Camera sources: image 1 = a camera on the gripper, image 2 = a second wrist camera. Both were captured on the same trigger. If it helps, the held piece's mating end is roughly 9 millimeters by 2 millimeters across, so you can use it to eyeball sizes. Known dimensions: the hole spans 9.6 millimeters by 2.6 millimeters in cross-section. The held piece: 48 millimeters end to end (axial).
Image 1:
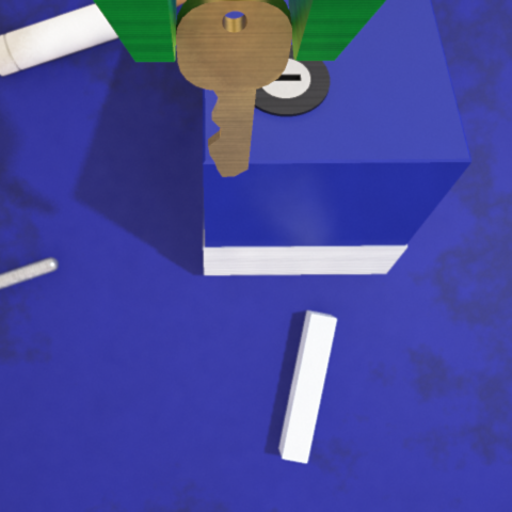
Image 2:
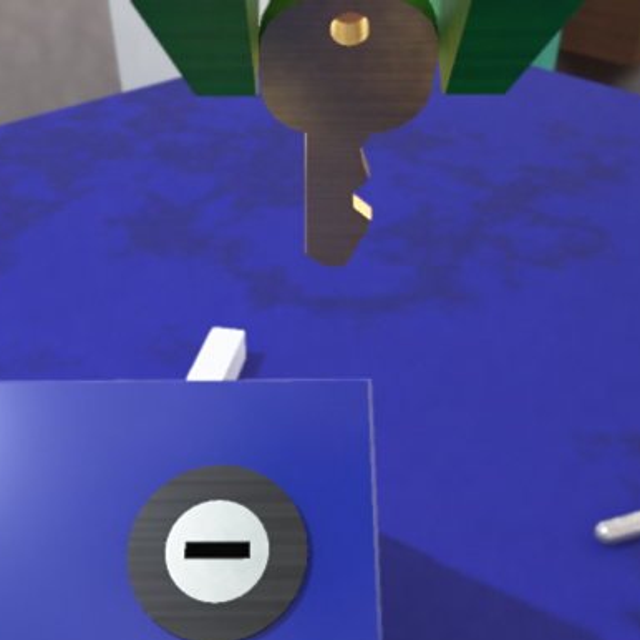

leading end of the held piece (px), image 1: (227, 173)
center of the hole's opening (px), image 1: (284, 77)
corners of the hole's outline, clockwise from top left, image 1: (267, 74), (300, 74), (301, 81), (268, 81)
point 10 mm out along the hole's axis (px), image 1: (289, 51)
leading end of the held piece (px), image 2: (335, 260)
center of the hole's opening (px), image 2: (217, 550)
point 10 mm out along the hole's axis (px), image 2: (209, 532)
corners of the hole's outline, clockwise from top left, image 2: (184, 541), (250, 541), (250, 558), (183, 559)
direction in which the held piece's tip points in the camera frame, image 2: [-0.01, 0.39, 0.92]
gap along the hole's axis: 13.0 mm
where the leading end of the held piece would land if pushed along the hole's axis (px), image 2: (333, 305)
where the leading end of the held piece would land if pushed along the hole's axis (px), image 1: (226, 201)
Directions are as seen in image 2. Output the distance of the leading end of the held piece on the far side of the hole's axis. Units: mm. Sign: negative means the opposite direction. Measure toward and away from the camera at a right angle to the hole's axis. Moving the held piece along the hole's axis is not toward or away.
39.1
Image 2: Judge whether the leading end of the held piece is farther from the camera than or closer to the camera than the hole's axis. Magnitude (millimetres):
39.1 mm farther
